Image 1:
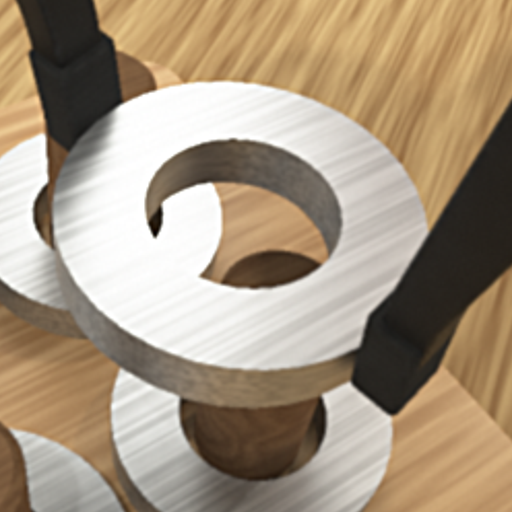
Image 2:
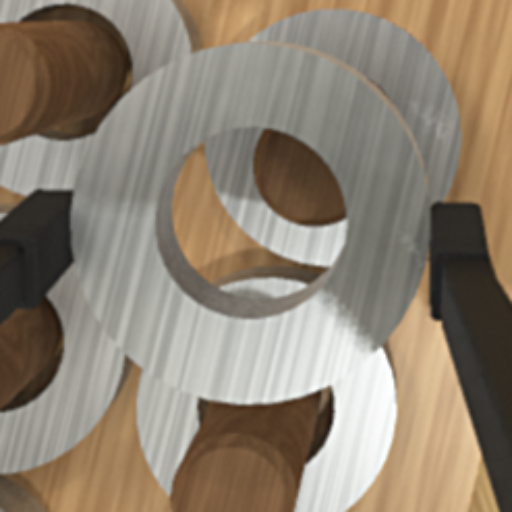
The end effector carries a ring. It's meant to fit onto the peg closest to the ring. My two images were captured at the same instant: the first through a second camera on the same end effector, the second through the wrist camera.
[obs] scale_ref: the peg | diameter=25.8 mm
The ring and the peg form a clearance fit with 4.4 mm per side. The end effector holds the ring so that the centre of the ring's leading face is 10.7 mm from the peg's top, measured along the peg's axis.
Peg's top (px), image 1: x=285, y=295
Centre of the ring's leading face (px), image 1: x=235, y=252
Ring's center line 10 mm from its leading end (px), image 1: x=242, y=217
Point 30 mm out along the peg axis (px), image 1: x=314, y=190
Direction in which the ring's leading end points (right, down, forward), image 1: [-0.12, 0.60, 0.79]
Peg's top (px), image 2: x=314, y=166
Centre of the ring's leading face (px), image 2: x=261, y=208
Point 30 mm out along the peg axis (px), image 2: x=296, y=194
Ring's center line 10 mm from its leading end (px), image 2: x=253, y=220
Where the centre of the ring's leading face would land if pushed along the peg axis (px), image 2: x=270, y=198
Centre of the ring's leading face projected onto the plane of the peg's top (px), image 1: x=228, y=287
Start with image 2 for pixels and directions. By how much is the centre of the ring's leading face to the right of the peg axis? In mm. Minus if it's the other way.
-9.0
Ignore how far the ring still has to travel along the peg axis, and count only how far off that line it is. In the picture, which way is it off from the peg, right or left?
left
